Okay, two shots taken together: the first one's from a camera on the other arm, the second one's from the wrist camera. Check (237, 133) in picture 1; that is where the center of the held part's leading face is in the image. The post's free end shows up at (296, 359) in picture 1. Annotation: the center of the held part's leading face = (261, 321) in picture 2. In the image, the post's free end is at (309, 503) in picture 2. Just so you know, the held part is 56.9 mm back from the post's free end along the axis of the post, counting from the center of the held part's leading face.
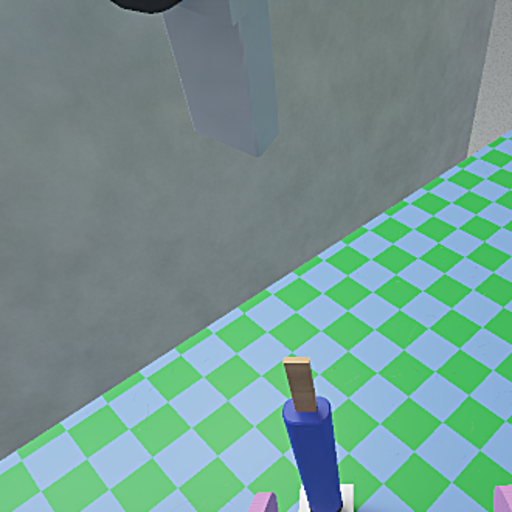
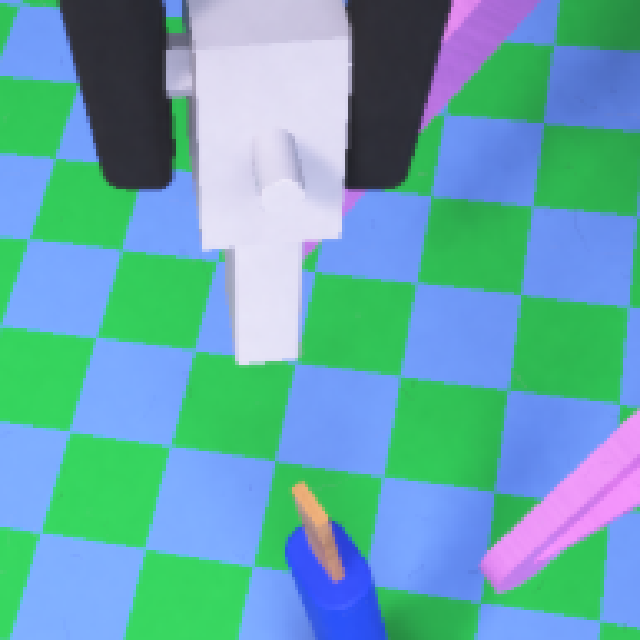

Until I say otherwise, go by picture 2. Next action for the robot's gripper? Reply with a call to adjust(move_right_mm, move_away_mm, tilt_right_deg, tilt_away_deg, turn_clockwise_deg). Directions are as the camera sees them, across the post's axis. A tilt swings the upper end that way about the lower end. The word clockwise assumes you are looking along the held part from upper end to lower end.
adjust(-0.7, 1.7, -11, -9, -25)
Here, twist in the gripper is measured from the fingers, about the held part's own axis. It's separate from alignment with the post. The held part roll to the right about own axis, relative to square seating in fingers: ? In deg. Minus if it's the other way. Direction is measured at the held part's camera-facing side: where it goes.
7
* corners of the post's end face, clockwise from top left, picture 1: (283, 356), (309, 356), (309, 362), (283, 363)
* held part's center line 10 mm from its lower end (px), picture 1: (225, 66)
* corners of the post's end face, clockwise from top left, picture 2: (290, 489), (302, 481), (329, 518), (317, 527)
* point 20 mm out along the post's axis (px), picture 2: (292, 446)
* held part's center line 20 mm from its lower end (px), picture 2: (262, 189)
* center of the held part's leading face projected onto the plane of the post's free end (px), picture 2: (318, 513)
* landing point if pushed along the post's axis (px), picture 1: (289, 360)
